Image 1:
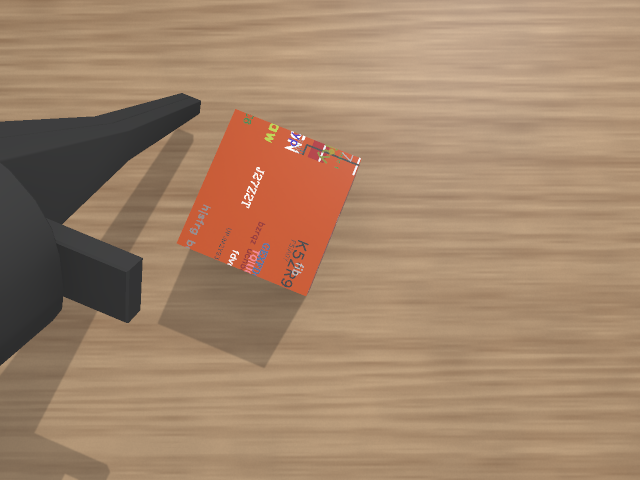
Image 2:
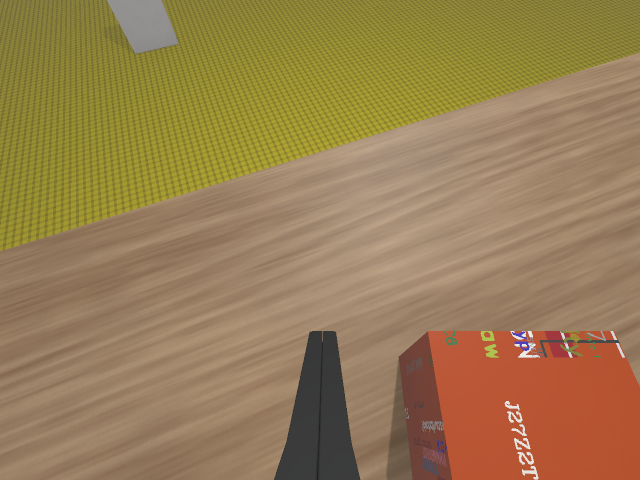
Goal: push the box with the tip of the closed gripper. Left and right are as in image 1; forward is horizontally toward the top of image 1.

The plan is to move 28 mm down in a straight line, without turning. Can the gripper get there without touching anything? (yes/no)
no
